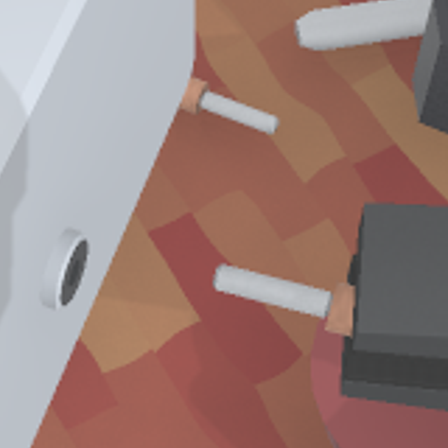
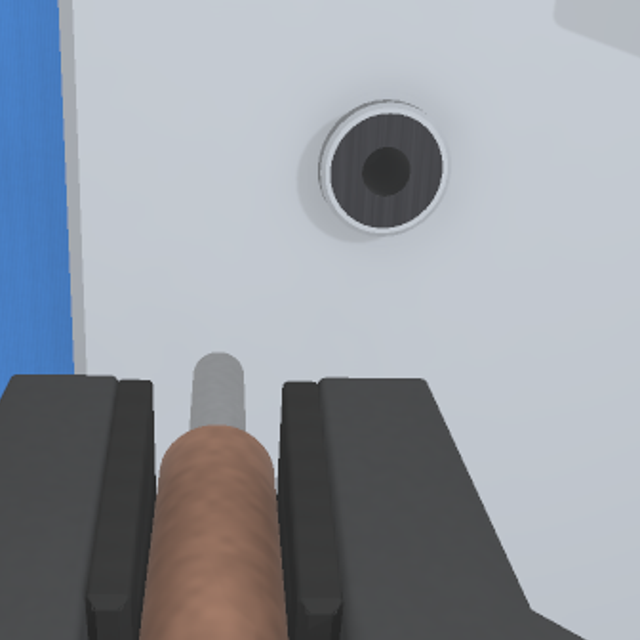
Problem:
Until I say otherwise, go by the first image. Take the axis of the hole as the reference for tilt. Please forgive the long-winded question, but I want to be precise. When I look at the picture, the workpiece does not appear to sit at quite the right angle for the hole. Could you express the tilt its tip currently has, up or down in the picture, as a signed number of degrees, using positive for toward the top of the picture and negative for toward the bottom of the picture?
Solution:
-3°
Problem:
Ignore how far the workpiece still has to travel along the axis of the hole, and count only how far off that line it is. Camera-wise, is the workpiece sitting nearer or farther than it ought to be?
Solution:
farther
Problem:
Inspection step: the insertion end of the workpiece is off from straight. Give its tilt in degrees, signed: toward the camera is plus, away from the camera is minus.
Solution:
2°
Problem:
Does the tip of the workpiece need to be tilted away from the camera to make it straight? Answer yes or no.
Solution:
yes
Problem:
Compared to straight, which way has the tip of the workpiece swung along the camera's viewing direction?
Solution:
Toward the camera
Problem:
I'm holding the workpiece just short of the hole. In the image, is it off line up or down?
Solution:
up
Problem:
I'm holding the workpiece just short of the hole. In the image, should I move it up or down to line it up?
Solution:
down
